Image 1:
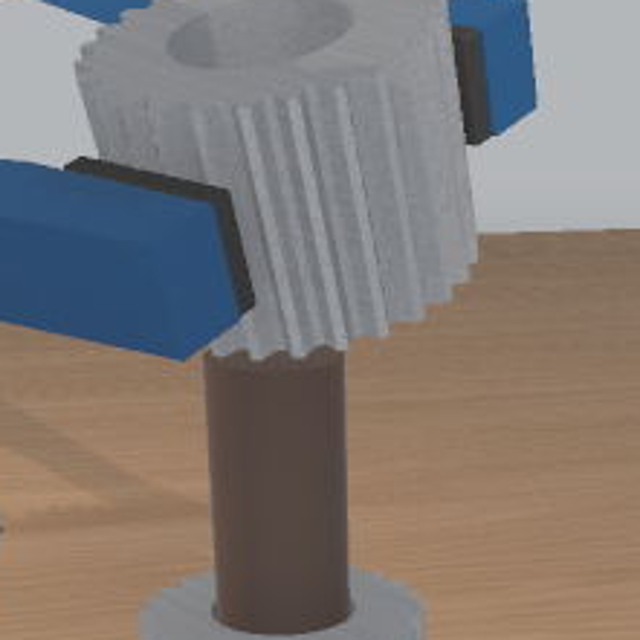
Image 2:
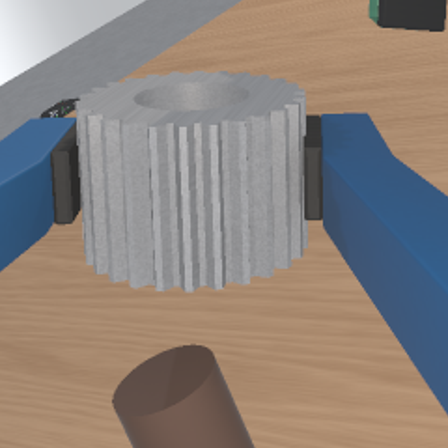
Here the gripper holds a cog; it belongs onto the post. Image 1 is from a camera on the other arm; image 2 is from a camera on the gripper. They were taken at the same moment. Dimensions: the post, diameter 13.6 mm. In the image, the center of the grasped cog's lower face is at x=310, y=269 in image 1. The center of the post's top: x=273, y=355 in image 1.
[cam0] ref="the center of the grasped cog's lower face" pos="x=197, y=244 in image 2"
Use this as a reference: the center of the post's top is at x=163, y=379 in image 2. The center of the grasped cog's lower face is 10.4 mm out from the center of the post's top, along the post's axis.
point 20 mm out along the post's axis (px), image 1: x=264, y=134
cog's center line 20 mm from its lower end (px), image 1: x=260, y=33
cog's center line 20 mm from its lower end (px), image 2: x=192, y=97
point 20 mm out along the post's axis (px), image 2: x=100, y=241
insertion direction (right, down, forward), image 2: [0.34, 0.91, 0.25]
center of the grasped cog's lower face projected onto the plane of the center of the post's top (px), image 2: x=226, y=310
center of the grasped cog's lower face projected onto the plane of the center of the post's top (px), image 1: x=314, y=388
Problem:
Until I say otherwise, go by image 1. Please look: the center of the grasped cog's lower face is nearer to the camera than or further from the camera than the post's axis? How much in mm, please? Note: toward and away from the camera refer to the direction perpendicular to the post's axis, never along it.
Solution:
nearer, 13.6 mm
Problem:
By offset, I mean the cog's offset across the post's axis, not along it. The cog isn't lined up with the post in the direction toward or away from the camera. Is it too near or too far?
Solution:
Too near
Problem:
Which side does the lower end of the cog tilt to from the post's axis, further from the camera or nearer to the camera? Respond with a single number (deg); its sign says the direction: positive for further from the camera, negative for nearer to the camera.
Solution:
17
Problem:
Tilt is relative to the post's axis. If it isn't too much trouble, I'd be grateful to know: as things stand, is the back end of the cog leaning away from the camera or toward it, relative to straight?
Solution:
Toward
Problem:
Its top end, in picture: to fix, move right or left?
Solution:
right
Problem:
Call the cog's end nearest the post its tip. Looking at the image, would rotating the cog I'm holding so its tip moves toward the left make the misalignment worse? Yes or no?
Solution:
No
